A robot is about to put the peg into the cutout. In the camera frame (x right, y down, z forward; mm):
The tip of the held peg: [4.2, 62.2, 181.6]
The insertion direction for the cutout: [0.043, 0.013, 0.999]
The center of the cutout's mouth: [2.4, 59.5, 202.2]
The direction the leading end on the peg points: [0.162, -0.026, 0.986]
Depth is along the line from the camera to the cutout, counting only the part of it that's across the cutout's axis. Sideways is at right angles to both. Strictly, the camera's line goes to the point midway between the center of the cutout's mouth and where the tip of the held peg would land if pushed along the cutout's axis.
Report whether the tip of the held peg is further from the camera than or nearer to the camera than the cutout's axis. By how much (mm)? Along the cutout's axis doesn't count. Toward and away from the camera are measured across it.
Further, 3 mm
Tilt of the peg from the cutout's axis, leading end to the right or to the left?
Right
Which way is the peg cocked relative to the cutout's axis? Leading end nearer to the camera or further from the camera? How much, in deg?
Nearer, 3°
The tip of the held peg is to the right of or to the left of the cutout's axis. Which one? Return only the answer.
Right
